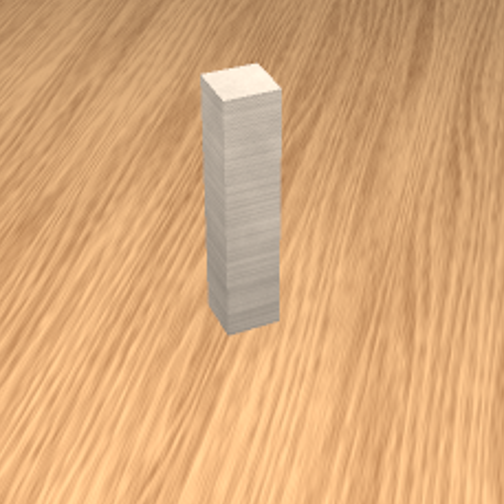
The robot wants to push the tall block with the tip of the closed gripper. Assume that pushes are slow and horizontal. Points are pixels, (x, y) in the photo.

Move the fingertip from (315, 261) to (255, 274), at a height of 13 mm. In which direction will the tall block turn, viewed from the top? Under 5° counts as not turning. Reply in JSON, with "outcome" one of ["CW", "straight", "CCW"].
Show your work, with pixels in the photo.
In the photo, it goes mostly left.
The center of mass is at (242, 205). Projected to the push's height, it's at (243, 289).
The push's line passes above the center of mass.
Pushing left, above the center of mass, turns it counterclockwise.
Answer: {"outcome": "CCW"}
